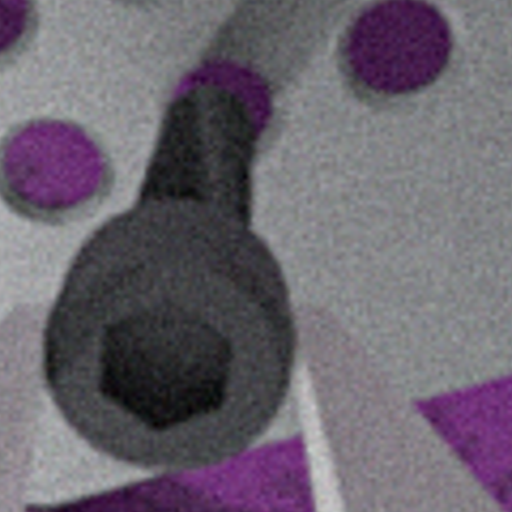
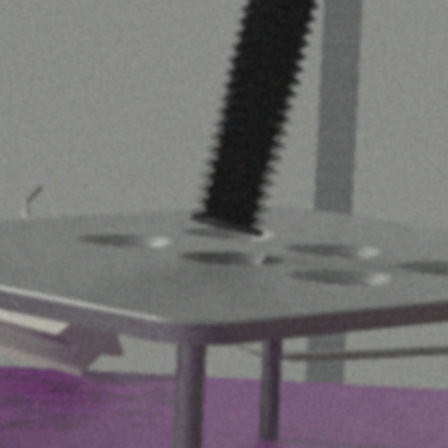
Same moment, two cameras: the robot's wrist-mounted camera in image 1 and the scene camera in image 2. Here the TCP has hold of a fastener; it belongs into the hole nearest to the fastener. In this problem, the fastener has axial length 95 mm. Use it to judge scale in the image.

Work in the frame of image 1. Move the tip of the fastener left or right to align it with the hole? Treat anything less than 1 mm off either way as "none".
Right
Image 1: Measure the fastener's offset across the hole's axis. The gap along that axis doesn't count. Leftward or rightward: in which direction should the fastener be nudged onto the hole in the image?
Rightward
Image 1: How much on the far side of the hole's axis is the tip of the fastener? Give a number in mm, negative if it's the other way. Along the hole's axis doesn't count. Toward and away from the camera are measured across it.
0.2
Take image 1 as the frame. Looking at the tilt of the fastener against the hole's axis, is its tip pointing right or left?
Right
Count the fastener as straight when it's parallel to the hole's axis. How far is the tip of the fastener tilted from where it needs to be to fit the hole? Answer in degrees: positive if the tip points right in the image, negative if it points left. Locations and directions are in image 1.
+2°
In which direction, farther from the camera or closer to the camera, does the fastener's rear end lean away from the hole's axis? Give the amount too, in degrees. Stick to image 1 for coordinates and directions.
13 degrees closer
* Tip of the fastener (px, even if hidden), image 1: (208, 131)
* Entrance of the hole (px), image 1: (221, 114)
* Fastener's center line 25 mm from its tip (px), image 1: (200, 172)
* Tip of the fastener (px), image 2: (226, 228)
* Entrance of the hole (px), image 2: (230, 258)
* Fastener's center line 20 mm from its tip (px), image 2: (249, 133)
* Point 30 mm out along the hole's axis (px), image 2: (237, 110)
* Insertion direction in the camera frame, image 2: [-0.05, 1.00, 0.06]
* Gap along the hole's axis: 5.7 mm
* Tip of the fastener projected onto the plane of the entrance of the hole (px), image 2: (225, 256)
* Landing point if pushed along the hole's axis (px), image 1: (207, 115)
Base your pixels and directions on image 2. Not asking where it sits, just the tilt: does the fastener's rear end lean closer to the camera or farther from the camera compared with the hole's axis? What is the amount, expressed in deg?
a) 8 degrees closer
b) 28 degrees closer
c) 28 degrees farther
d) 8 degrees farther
d
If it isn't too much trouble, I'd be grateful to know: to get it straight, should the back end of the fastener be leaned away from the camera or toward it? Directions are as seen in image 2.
Toward
